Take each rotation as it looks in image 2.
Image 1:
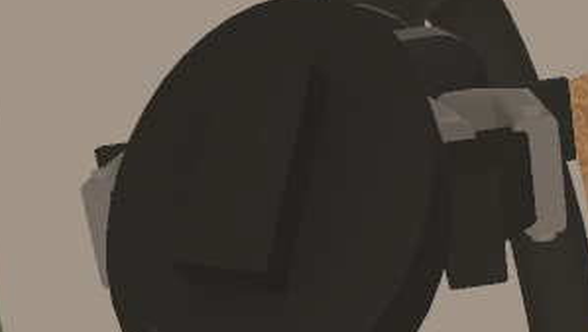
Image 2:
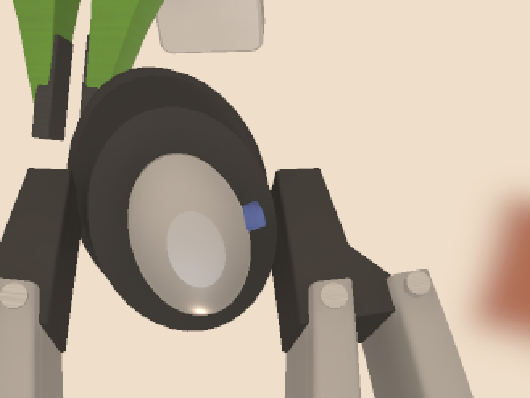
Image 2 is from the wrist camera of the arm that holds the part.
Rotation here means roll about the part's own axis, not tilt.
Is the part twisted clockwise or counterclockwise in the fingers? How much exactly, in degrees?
16° counterclockwise
